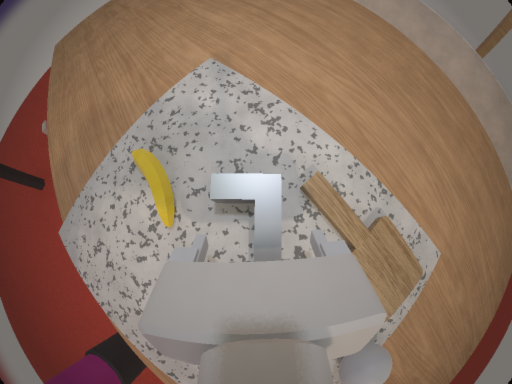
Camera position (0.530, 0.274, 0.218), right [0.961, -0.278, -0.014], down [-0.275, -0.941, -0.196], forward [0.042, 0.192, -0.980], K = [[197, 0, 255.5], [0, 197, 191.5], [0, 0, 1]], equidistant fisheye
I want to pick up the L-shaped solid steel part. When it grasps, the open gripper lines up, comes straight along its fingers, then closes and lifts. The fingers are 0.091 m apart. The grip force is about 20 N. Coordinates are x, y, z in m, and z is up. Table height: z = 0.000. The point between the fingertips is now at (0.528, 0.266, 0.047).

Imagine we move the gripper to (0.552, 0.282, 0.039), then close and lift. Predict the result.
The fingers miss it, and close on air.
